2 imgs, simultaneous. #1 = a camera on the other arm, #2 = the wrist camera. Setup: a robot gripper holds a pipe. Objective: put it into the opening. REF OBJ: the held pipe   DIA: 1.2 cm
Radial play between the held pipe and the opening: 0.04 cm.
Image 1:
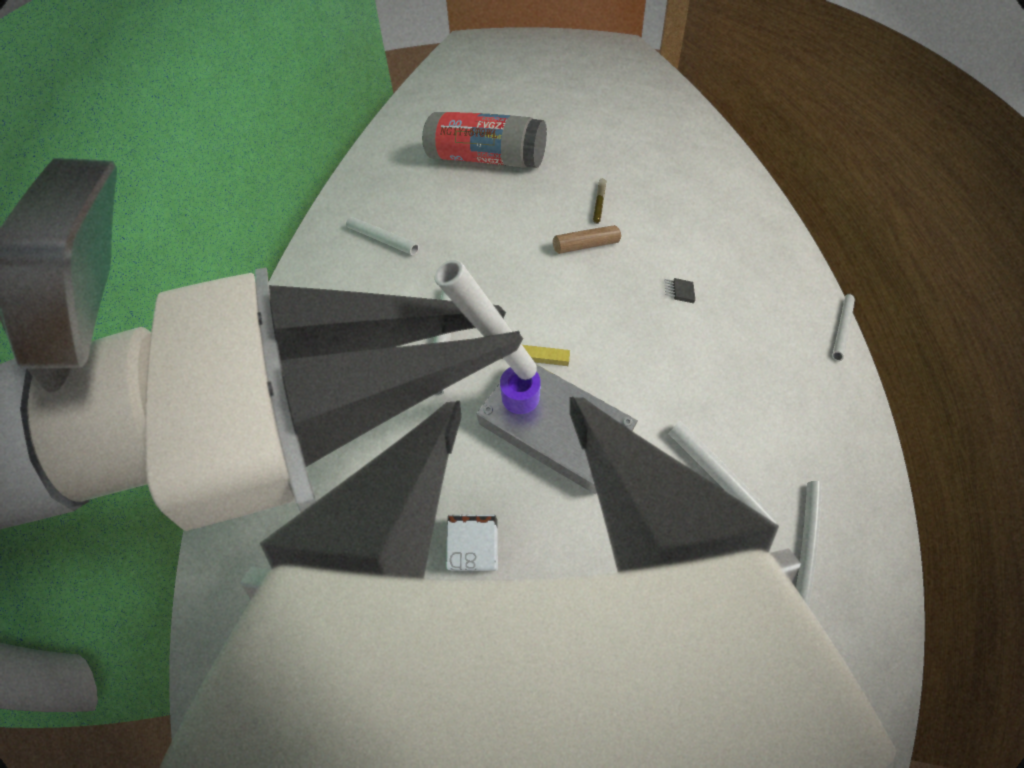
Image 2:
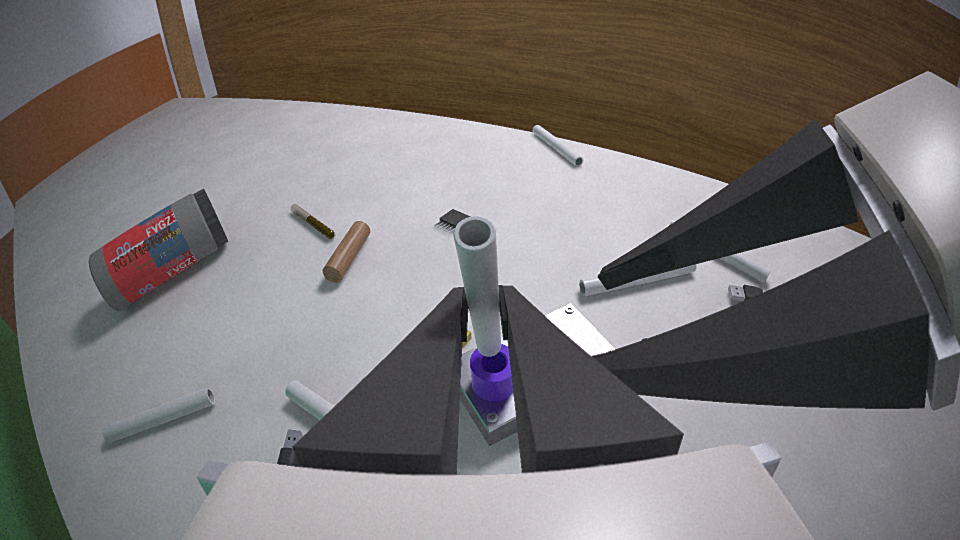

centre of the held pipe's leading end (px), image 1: (526, 369)
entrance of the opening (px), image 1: (520, 381)
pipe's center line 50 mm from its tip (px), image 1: (494, 329)
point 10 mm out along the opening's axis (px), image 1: (520, 373)
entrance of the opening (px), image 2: (493, 361)
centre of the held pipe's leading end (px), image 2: (489, 345)
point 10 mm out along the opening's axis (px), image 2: (493, 349)
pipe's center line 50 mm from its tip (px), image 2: (483, 302)
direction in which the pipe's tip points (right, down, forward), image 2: [0.06, 0.49, 0.87]
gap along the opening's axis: 6.6 mm
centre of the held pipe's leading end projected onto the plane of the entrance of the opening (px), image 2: (489, 353)
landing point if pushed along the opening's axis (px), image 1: (526, 375)

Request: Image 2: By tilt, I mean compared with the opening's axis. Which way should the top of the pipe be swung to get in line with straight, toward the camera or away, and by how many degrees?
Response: Away from the camera, 19°

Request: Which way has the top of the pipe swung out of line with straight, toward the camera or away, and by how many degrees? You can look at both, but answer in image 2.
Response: Toward the camera, 19°

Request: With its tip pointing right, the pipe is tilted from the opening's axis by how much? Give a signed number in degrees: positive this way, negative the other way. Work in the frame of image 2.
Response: +1

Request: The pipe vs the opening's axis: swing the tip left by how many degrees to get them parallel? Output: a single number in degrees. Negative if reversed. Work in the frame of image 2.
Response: +1

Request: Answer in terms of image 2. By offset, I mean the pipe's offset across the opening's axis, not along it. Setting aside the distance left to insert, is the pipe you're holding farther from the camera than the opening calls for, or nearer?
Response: Farther

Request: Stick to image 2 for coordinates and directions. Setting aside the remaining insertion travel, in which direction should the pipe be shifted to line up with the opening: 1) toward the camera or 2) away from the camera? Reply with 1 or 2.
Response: 1
